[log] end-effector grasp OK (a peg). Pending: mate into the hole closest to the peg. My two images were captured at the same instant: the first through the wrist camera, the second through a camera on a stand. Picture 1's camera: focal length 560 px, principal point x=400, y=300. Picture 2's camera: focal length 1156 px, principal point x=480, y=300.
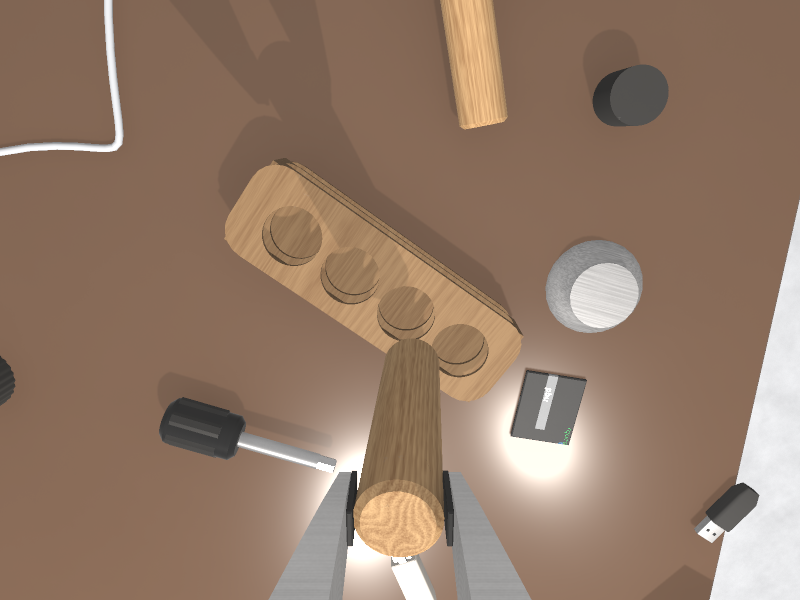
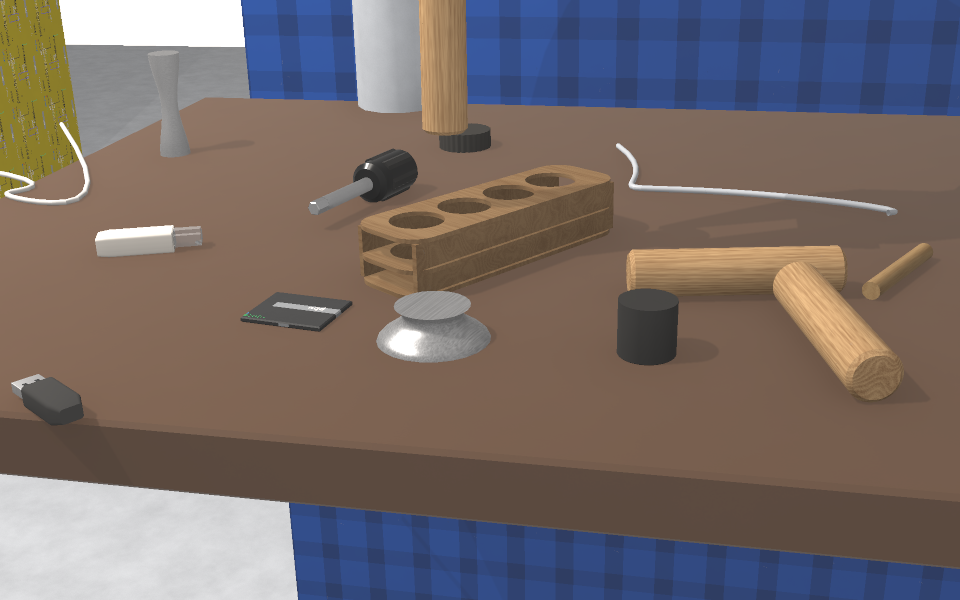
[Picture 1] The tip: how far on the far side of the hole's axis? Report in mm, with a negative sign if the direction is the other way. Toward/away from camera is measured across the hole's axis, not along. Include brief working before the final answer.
Picture 1: tip at x=412, y=362, hole at x=405, y=314
Picture 2: tip at x=445, y=131, hole at x=464, y=205
Let g be the gap along the axis, d the offset away from picture 1's camera, and s the offset to the right in picture 1
s ≈ 2.8 mm
In picture 1 it looks 20.4 mm out along the axis: 0.31 g + 0.95 d - 0.02 s = 20.4
In picture 2 it looks 37.8 mm out along the axis: 0.96 g + 0.06 d - 0.29 s = 37.8
Solving: g = 39.7 mm, d = 8.6 mm
So: 8.6
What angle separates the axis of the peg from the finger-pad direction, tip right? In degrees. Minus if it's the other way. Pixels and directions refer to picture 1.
3
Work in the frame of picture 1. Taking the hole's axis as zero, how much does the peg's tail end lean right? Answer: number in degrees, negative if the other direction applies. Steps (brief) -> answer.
Tip at x=412, y=362
50 mm back along its center line: x=407, y=419
If it were straight, that would be at x=412, y=419
The difference has a component of 5.7 px left
At about 2.93 px/mm, that's 5.7 / 2.93 = 1.9 mm
Its tail end leans asin(1.9 / 50) = 2° that way, so its tip points right
So: -2
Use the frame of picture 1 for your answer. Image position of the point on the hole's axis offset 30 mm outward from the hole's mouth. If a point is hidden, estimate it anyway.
x=405, y=335
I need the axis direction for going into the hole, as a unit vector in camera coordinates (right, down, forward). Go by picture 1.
[0.02, -0.29, 0.96]
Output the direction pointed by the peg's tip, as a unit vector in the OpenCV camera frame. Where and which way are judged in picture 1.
[0.05, -0.28, 0.96]
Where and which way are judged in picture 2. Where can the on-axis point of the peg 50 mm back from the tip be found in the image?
x=443, y=31
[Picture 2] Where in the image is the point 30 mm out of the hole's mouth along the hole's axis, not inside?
x=463, y=149
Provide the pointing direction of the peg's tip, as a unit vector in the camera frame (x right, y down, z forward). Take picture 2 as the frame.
[0.01, 0.94, 0.34]
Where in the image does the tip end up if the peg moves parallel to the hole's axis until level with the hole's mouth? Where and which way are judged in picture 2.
x=447, y=206
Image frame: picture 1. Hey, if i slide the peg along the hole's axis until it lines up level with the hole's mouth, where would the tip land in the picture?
x=411, y=330
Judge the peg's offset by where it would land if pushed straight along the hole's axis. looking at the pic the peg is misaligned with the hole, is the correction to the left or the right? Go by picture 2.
to the right
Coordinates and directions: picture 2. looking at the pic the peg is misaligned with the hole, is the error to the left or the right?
to the left
